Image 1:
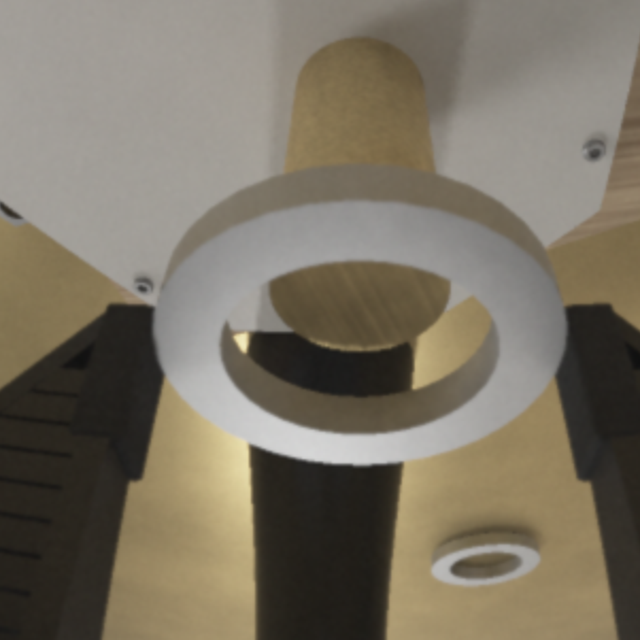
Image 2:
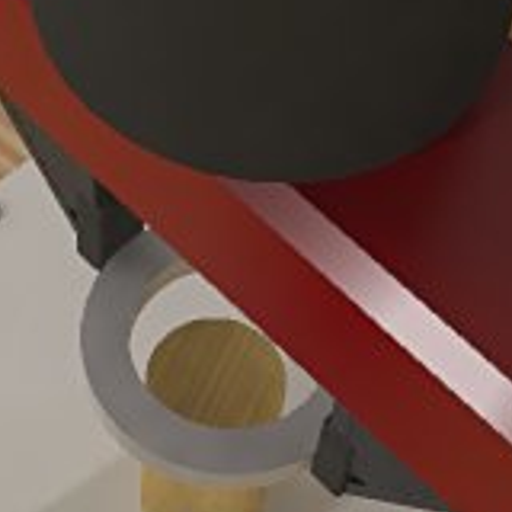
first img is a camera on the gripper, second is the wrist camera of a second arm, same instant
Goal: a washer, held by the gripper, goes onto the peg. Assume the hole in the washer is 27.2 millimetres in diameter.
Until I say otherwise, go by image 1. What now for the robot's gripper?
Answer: It's lined up and straight, so slide it straight on.
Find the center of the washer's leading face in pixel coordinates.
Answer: [359, 320]
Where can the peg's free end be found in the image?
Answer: [359, 293]
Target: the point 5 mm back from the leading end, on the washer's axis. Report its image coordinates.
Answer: [359, 358]
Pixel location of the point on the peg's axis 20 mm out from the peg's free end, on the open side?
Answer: [359, 450]
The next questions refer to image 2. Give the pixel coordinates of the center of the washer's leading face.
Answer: [227, 354]
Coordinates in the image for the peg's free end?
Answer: [216, 380]
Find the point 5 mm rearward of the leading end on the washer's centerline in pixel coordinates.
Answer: [229, 338]
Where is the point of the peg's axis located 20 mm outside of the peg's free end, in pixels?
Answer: [224, 312]
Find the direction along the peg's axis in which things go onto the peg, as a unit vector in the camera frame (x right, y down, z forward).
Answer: [-0.04, 0.44, 0.90]
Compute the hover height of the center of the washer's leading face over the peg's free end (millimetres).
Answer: 5.4 mm
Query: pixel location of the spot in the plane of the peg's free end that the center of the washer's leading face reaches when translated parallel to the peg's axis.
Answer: [225, 372]
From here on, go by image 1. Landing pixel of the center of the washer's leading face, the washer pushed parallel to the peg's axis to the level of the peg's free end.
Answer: [359, 282]
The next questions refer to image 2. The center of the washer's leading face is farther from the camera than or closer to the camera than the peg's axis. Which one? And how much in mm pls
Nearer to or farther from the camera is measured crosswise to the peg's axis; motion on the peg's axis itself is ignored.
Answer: Farther, 1.4 mm
